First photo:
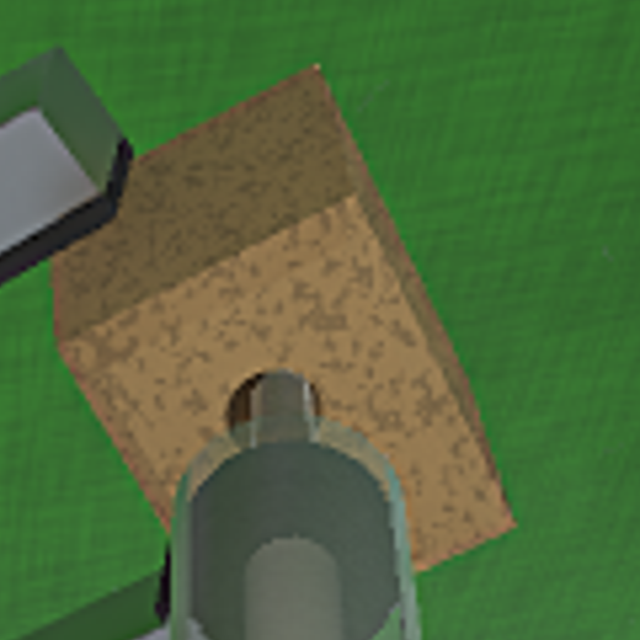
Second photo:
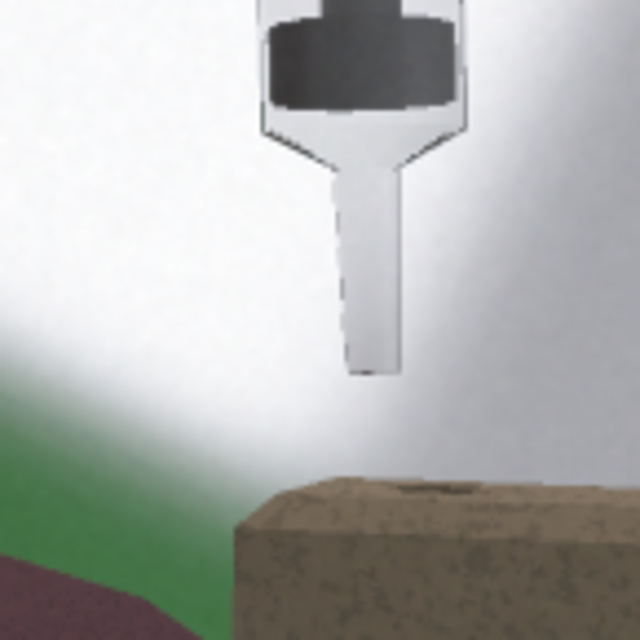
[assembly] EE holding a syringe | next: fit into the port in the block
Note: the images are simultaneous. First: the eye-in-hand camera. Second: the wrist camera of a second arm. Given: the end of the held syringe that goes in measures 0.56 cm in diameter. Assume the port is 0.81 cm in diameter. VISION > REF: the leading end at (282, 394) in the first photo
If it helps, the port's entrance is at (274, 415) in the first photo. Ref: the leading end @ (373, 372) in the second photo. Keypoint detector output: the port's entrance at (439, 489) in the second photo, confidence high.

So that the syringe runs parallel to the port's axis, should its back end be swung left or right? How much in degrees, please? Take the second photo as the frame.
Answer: right, 4 deg

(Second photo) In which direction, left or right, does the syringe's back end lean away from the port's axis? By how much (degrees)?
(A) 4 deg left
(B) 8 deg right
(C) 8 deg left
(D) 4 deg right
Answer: A

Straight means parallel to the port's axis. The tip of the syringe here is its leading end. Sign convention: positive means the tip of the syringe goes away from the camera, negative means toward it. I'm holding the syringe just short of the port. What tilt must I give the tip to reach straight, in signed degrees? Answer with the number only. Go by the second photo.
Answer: -3

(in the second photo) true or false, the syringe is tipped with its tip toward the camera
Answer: false

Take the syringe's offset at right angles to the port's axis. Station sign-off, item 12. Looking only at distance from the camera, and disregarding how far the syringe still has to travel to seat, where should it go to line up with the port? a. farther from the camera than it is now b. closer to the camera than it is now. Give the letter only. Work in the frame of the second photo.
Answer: b

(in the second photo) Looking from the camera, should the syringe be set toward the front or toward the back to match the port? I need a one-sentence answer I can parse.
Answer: It should be set toward the front.

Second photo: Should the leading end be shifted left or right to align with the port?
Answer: right

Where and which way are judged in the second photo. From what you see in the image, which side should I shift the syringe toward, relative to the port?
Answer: The right

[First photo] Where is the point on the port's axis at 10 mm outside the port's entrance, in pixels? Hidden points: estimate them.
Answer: (285, 475)

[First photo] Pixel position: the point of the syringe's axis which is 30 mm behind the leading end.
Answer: (292, 595)

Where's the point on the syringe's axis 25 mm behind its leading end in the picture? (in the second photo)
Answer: (362, 64)

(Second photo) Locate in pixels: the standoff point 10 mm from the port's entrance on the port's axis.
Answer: (443, 363)

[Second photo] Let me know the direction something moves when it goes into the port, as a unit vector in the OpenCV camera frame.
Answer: [-0.03, 1.00, -0.01]

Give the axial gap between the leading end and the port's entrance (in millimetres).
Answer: 9 mm

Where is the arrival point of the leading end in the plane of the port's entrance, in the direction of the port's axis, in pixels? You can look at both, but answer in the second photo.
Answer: (370, 484)

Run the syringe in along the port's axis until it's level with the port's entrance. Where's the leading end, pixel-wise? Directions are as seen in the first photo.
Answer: (271, 341)

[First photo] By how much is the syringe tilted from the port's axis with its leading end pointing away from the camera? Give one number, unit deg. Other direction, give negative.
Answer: 2

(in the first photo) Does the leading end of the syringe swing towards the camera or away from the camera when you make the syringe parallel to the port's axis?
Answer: towards

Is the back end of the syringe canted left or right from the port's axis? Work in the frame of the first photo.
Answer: left

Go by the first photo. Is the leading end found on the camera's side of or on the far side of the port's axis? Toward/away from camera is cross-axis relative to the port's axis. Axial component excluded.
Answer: camera's side

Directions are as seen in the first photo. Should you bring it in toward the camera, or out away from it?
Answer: Out away from it
